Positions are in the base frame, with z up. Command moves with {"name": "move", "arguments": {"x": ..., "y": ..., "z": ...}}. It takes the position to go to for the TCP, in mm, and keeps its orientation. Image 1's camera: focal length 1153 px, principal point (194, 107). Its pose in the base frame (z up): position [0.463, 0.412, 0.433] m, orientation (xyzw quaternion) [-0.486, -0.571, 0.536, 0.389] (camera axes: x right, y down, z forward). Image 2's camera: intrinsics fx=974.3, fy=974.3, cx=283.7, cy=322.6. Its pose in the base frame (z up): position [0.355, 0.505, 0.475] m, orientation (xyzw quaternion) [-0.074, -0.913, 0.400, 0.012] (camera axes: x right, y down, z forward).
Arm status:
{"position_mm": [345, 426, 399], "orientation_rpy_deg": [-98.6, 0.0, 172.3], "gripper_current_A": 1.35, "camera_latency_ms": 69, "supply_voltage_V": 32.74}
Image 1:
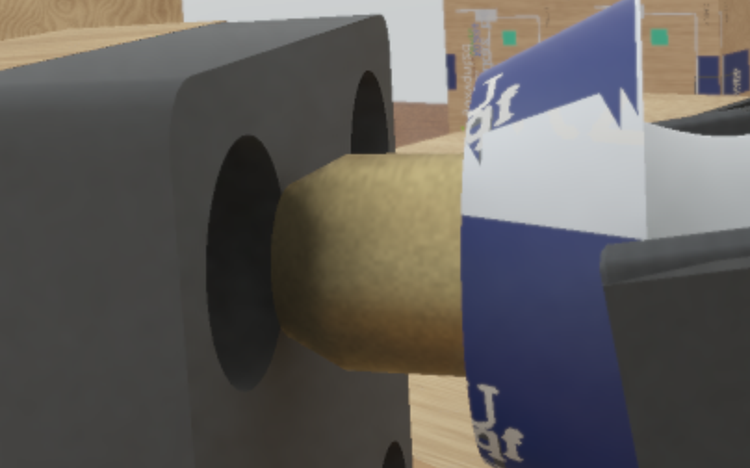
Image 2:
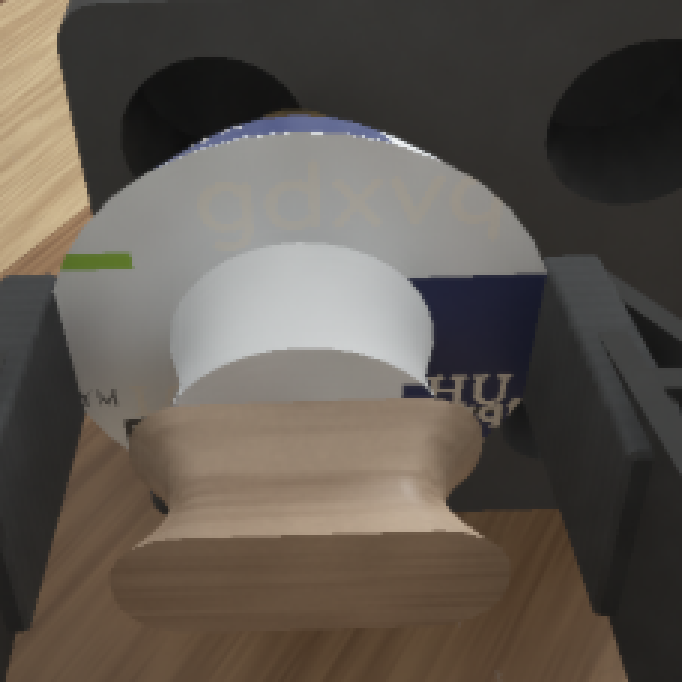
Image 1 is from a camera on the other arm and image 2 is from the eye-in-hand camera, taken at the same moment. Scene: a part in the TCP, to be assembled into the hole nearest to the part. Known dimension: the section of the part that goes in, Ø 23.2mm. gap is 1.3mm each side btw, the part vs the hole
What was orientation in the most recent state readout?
[-98.6, 0.0, 172.3]
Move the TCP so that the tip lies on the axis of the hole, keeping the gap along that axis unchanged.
{"name": "move", "arguments": {"x": 356, "y": 425, "z": 402}}
